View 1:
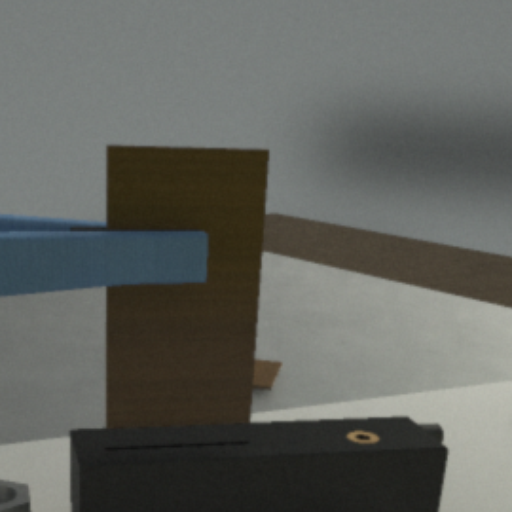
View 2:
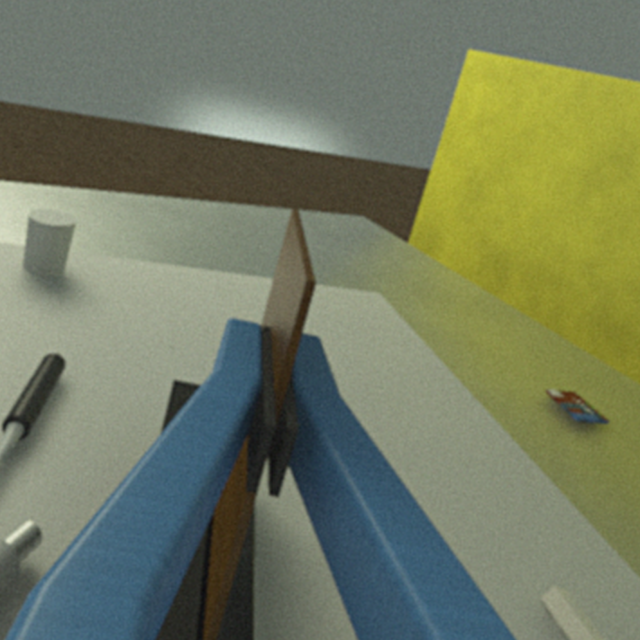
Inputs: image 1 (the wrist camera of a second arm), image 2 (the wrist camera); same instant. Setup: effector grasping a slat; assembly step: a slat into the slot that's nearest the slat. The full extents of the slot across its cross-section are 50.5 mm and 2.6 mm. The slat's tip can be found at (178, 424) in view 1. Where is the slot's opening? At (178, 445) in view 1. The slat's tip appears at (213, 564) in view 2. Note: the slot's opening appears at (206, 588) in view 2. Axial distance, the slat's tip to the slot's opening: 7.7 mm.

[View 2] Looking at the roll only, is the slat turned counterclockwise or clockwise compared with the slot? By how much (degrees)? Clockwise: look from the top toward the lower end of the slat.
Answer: 0°
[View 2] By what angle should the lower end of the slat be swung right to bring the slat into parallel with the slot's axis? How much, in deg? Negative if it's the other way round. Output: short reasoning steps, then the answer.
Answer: Lower end at (213, 564)
50 mm back along its center line: (260, 392)
If it were straight, that would be at (260, 392)
The difference has a component of 0.0 px left
At about 4.21 px/mm, that's 0.0 / 4.21 = 0.0 mm
Its top leans asin(0.0 / 50) = 0° that way
Answer: 0
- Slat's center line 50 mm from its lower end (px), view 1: (184, 277)
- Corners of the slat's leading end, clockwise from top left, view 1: (105, 426), (248, 421), (250, 423), (106, 428)
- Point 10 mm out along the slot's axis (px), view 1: (179, 418)
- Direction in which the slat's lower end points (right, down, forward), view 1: [-0.04, 0.92, 0.40]
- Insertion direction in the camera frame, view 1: [-0.04, 0.92, 0.40]
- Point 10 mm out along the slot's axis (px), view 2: (214, 556)
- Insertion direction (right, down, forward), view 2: [-0.25, 0.94, 0.22]
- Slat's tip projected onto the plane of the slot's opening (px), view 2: (207, 588)
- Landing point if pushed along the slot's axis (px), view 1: (178, 445)
